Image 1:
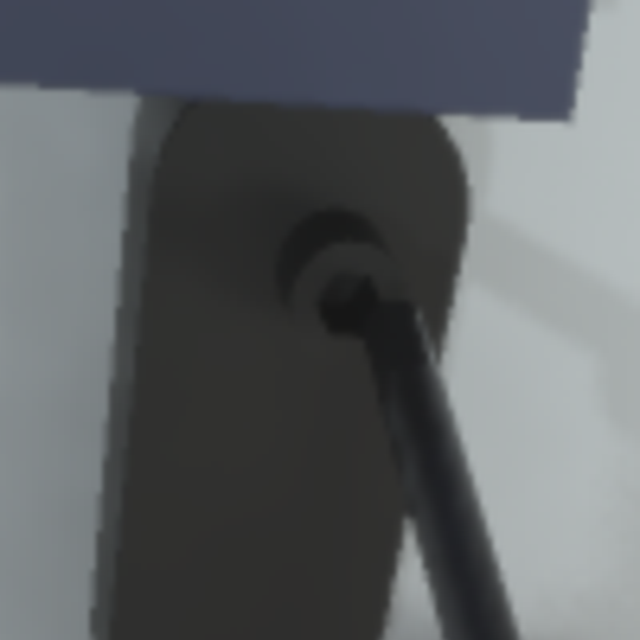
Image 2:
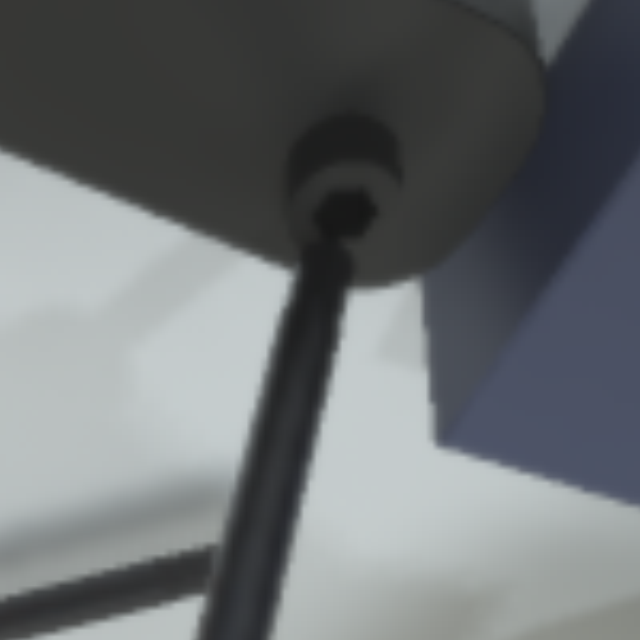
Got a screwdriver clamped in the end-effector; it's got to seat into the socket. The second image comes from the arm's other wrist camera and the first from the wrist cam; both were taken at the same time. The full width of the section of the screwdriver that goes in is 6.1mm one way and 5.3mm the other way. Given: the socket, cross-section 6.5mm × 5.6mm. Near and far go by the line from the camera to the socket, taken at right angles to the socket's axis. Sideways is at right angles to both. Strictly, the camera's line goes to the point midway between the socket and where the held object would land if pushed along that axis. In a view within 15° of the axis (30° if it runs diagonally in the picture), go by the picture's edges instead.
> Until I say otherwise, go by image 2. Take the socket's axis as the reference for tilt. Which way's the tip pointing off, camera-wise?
Away from the camera.
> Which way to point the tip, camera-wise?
Toward the camera.
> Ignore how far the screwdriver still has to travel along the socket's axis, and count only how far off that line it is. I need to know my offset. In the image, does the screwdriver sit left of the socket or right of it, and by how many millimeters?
Left of it, 2.1 mm
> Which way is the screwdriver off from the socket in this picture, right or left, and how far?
Left, 2.1 mm
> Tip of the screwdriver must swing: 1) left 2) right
1
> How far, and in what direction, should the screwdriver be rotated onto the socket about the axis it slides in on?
10 degrees clockwise
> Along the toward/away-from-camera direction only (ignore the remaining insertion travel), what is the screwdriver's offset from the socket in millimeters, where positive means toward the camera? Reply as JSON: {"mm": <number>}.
{"mm": -2.8}
